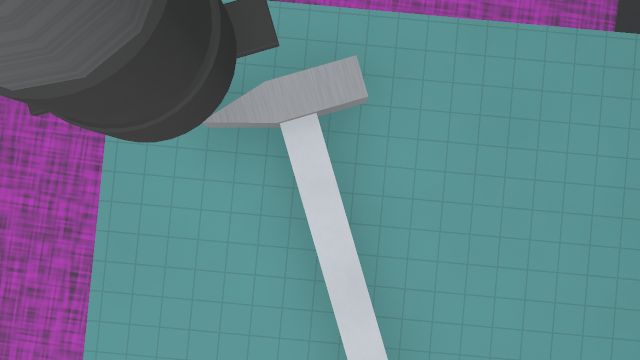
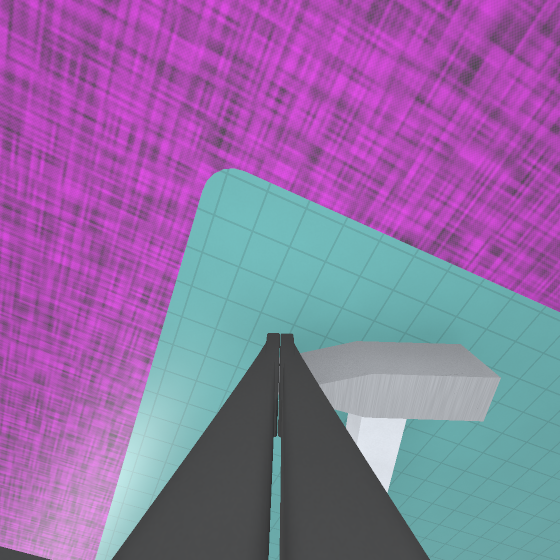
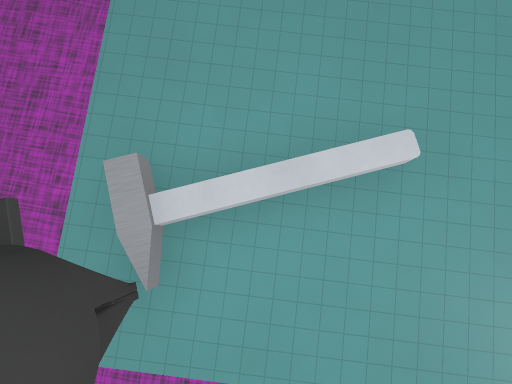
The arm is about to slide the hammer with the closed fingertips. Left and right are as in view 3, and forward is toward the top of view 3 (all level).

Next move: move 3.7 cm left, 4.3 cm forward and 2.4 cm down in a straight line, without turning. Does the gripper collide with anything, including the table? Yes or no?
Yes
